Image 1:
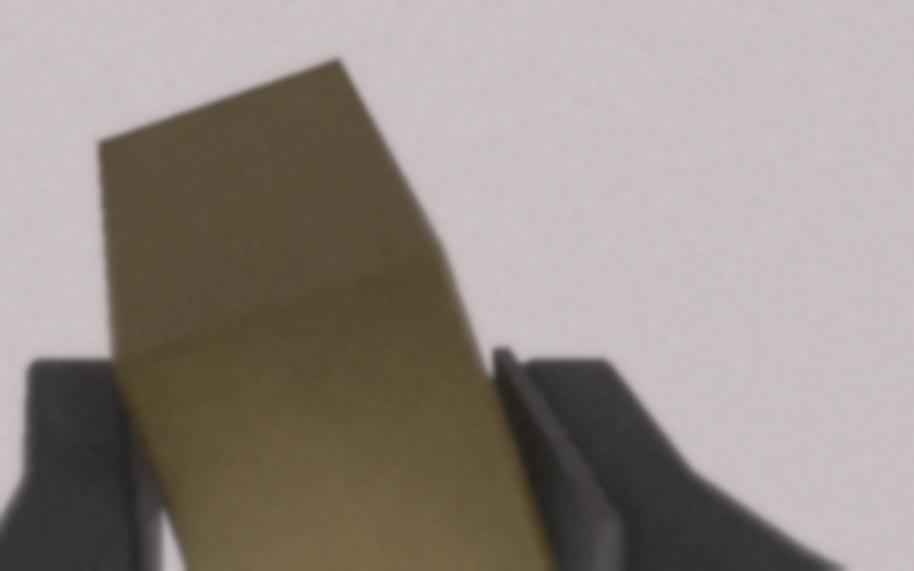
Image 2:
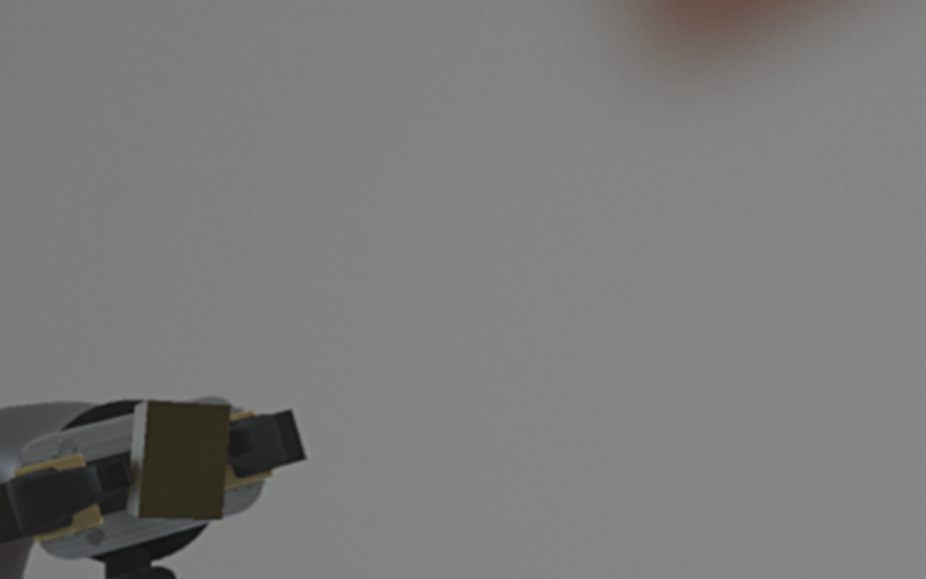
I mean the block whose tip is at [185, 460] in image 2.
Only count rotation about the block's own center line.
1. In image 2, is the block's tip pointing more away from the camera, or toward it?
Toward
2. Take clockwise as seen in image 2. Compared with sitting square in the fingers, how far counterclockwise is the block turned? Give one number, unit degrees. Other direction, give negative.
-19.4
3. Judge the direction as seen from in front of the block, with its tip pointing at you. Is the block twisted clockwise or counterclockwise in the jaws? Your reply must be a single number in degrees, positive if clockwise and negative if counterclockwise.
19.4
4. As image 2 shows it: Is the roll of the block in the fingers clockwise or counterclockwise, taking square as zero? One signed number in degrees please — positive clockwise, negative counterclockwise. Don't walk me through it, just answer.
19.4
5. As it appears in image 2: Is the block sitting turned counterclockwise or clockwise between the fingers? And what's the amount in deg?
Clockwise, 19.4°
